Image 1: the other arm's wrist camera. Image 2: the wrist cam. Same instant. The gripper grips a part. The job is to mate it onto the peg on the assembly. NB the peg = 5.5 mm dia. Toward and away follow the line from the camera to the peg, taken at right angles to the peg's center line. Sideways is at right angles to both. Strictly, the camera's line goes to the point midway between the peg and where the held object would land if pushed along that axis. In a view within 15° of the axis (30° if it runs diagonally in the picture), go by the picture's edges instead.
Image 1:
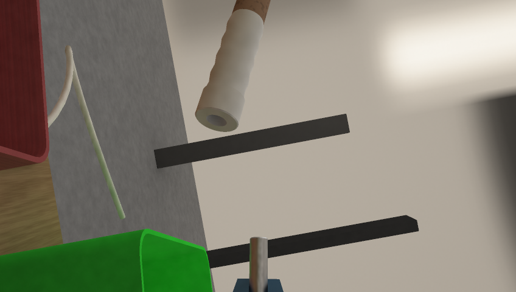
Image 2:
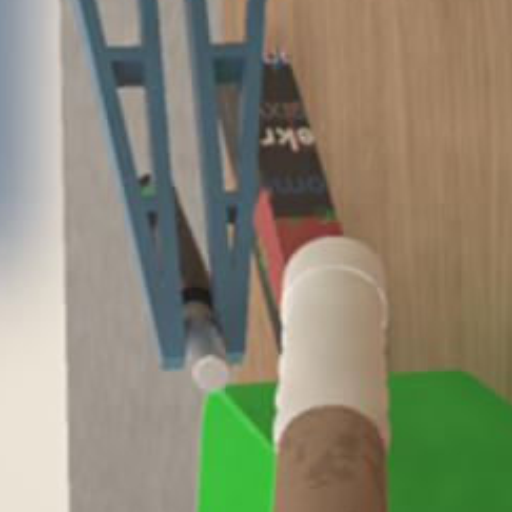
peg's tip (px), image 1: (258, 237)
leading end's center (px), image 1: (216, 120)
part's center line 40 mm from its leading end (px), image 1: (248, 16)
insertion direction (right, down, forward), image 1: [-0.01, 0.95, -0.32]
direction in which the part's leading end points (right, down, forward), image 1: [-0.21, 0.86, -0.46]
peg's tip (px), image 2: (213, 374)
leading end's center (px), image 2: (335, 282)
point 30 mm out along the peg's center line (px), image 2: (241, 459)
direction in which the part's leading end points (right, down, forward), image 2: [0.00, -0.33, 0.94]
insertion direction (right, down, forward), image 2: [-0.20, -0.17, 0.96]
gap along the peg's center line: 29.7 mm
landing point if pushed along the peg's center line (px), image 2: (294, 221)
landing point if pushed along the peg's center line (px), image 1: (211, 227)
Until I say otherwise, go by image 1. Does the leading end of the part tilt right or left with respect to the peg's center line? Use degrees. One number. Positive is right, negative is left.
-12
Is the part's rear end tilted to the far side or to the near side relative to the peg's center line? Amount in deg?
far side, 9°
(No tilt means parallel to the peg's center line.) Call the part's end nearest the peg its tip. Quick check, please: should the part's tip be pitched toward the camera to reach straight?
No
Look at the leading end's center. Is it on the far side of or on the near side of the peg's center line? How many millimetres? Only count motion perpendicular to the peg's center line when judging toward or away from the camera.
near side, 21.1 mm
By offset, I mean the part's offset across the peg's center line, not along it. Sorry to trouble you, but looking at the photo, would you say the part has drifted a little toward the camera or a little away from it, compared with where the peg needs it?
toward
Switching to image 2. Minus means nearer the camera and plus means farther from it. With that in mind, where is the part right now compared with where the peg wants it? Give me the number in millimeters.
-15.3 mm
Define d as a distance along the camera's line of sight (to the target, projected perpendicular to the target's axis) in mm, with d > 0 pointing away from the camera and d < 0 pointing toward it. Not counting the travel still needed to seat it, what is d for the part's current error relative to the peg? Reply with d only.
-15.3
